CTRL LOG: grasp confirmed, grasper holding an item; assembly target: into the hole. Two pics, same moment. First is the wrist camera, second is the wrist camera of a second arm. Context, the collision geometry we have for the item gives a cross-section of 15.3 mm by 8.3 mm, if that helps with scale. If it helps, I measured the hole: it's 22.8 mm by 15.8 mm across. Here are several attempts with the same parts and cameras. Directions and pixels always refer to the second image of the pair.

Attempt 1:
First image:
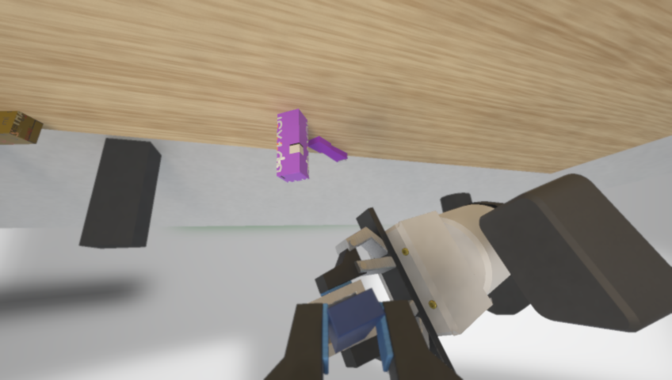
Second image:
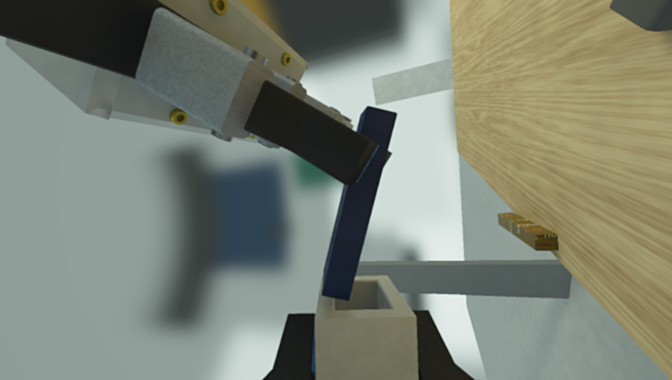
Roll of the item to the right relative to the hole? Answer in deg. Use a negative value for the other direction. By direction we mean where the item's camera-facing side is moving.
1
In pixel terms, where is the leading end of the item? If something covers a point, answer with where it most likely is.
(334, 284)
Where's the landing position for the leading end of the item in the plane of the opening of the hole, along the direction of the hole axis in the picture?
(334, 292)
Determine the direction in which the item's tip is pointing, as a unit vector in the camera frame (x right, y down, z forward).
[-0.22, 0.96, 0.16]

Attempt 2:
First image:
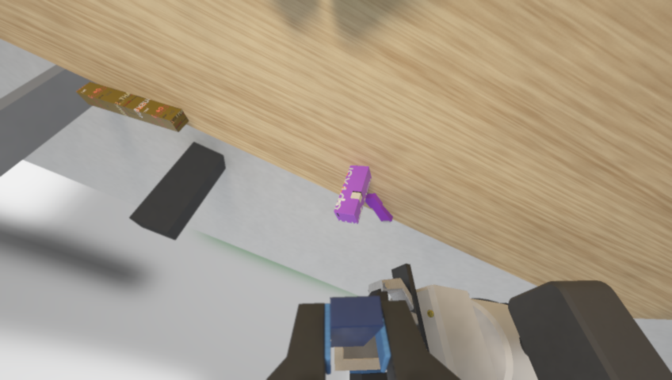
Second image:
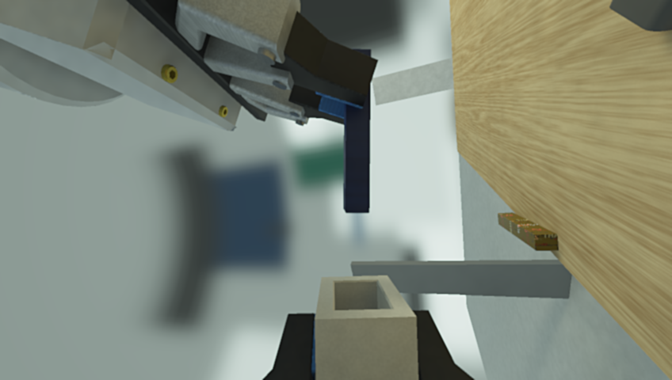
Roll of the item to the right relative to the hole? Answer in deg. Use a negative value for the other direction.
0
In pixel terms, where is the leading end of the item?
(355, 211)
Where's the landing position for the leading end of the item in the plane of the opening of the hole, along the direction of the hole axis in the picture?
(357, 282)
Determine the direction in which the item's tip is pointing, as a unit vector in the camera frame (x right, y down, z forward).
[-0.01, 1.00, 0.01]

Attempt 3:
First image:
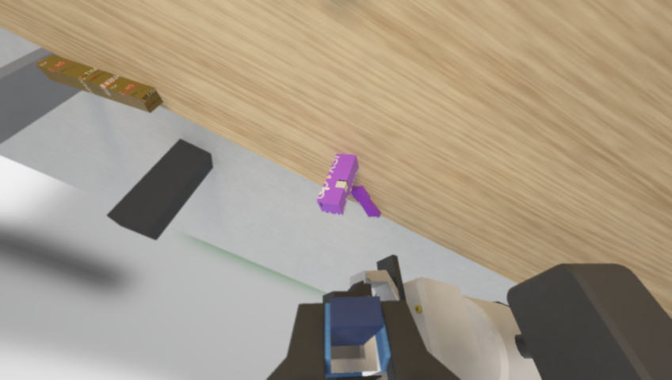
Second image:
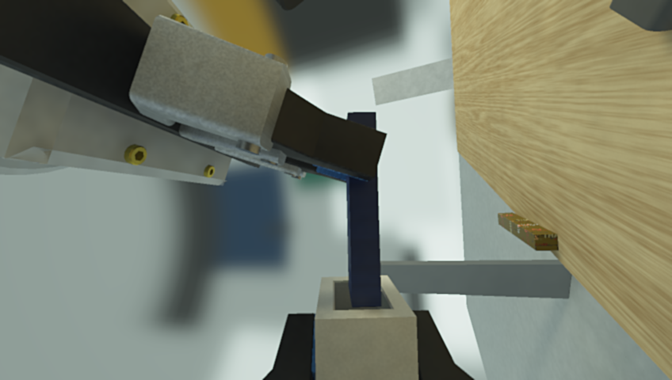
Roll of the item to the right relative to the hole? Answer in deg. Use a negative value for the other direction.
0
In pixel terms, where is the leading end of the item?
(363, 296)
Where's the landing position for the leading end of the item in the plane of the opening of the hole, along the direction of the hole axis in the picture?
(363, 296)
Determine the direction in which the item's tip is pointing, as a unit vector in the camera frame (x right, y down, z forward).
[0.02, 1.00, -0.04]

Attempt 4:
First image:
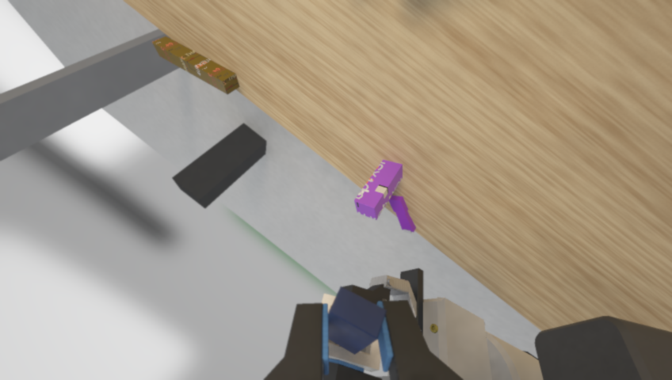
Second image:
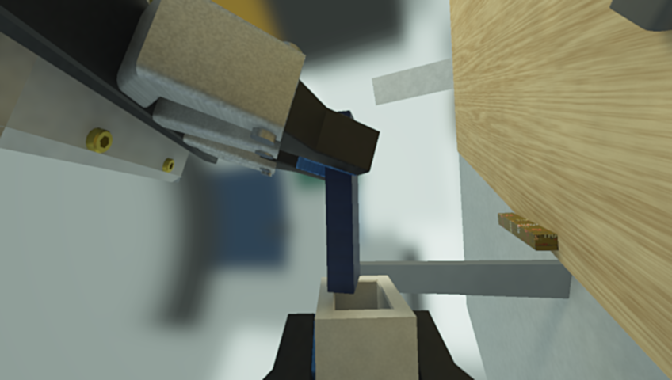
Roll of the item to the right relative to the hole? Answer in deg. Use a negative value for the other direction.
-13
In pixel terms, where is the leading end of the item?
(345, 283)
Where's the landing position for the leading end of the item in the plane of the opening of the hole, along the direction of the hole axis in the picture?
(345, 290)
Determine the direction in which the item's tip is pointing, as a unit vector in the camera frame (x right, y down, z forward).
[0.02, 1.00, 0.00]
